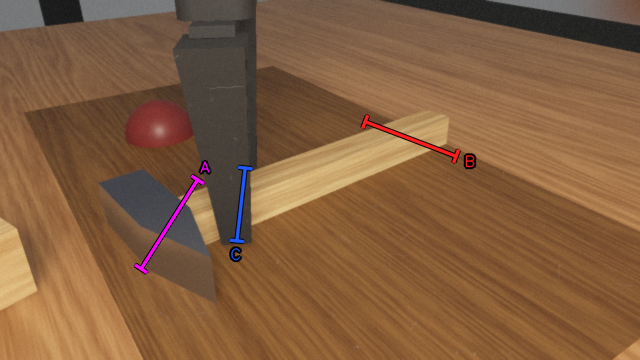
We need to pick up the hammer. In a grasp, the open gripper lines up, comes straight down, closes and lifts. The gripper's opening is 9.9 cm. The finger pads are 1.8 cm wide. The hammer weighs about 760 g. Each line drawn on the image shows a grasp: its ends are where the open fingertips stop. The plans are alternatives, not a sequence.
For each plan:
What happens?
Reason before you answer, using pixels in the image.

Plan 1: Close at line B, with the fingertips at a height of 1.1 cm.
Open fingertips: [365, 121] and [456, 156]
Way in: clear.
The fingers overlap it by 1.2 cm from their tips.
Width at the pads: 2.7 cm
Once gripped, the pads press on it head-on.
Weight: about 760 g
Center of mass: [181, 216], 20.4 cm horizontally from the middle of where it's gripped
That's more twist than the pads can resist.
Answer: It swings in the fingers, since they grip too far from its center of mass.

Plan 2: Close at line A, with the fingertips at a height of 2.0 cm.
Open fingertips: [141, 268] and [197, 179]
Way in: clear.
The fingers overlap it by 1.0 cm from their tips.
They meet a corner or a slope.
That's too steep for friction to hold.
Answer: It slips out of the fingers as they lift.
